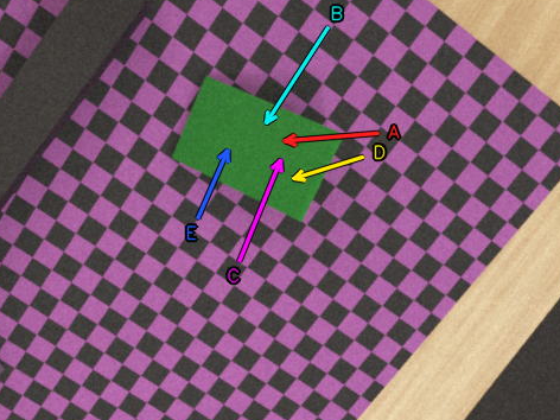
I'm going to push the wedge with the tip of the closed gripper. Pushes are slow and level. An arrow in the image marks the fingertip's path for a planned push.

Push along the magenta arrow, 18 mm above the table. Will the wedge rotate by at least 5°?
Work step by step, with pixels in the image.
The push goes from (239, 260) to (280, 160).
In the image, it goes mostly up.
The center of mass is at (268, 153).
The push's line passes right of the center of mass.
Pushing up, right of the center of mass, turns it counterclockwise.
Answer: Yes.
